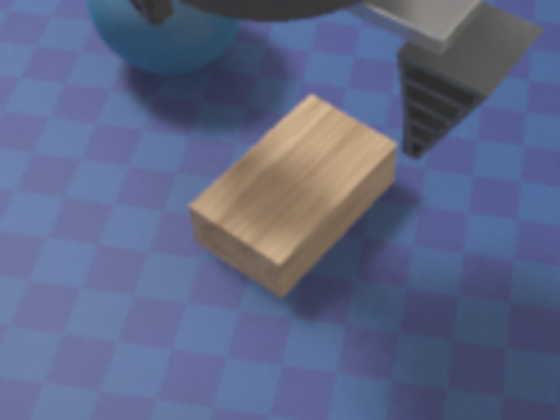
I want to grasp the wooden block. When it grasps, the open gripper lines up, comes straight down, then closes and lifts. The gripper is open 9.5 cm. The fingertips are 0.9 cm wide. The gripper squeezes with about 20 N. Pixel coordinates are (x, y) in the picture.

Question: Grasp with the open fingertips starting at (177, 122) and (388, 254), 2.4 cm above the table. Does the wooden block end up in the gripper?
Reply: No.
